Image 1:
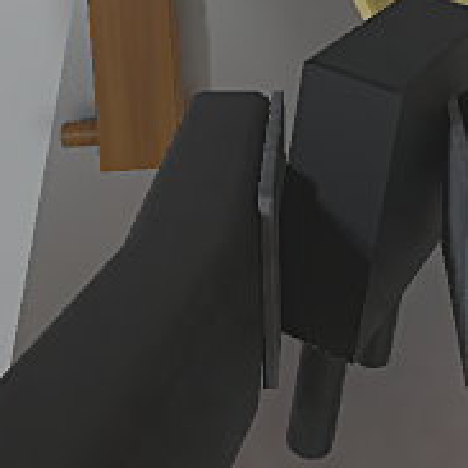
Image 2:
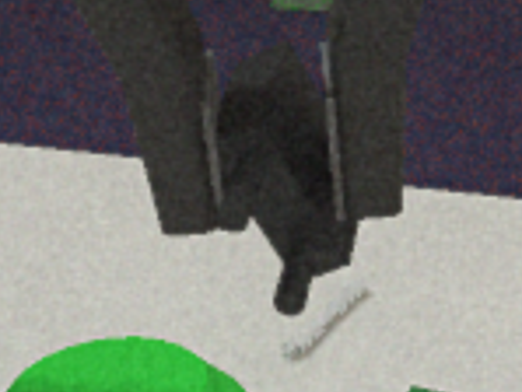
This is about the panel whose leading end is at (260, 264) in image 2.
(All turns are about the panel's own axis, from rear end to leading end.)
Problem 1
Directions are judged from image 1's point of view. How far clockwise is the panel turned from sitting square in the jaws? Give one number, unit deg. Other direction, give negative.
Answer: 24.2
